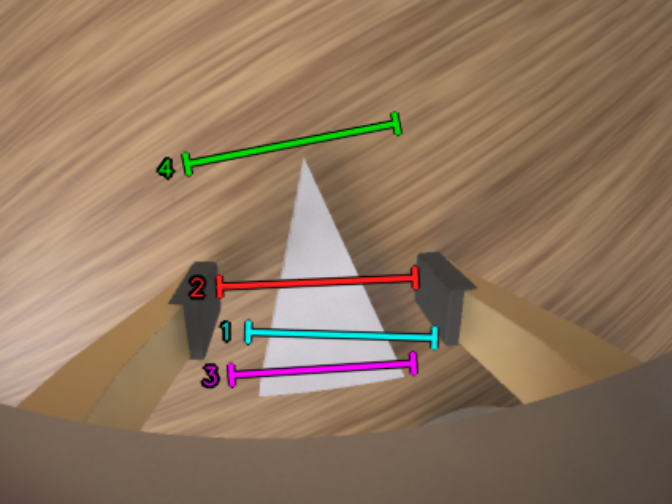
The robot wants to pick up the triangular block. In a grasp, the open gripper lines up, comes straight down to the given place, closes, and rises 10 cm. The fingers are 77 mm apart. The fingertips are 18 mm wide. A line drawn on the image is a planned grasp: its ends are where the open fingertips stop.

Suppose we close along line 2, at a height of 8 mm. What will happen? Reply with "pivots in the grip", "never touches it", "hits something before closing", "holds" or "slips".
holds
